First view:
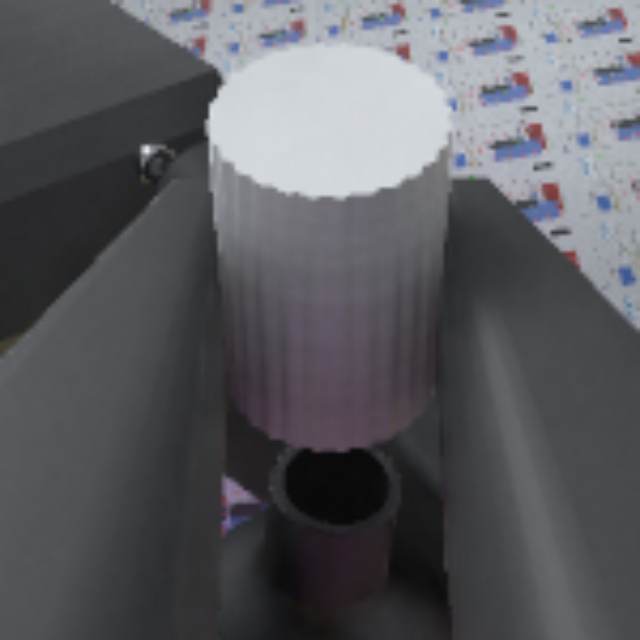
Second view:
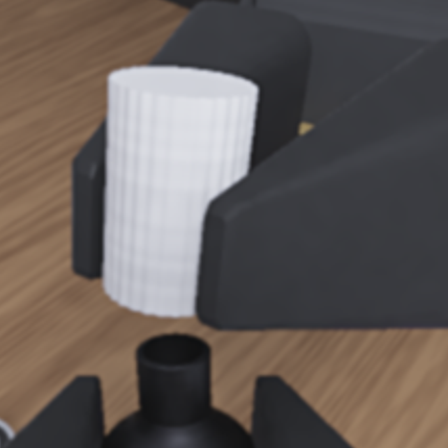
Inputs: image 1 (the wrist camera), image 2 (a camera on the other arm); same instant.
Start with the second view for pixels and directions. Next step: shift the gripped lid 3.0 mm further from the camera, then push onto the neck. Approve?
No. Tilt the gripped lid's back end 6° to the left, pivoting on its leading end. Then make that move, and slide it straight on.
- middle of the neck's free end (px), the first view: (336, 482)
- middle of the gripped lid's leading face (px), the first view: (332, 368)
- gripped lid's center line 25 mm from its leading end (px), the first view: (330, 152)
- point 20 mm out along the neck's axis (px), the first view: (359, 324)
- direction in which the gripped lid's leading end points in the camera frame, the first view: [0.00, 0.76, 0.66]
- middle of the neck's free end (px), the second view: (173, 349)
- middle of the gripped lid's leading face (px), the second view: (167, 287)
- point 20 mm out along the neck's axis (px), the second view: (168, 227)
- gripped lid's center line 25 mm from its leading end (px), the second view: (181, 111)
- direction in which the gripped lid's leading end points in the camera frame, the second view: [-0.08, 0.84, 0.53]
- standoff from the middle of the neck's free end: 12.0 mm
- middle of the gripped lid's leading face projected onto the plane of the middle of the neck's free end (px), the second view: (170, 358)
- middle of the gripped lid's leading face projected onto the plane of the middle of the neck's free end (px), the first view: (320, 459)
